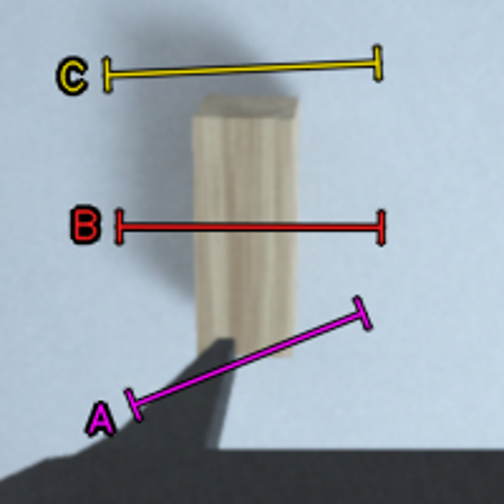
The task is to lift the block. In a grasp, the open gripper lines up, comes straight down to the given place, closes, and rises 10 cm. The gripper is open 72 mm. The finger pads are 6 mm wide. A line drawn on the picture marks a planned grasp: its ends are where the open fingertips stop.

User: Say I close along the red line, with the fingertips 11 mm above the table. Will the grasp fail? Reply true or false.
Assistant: false
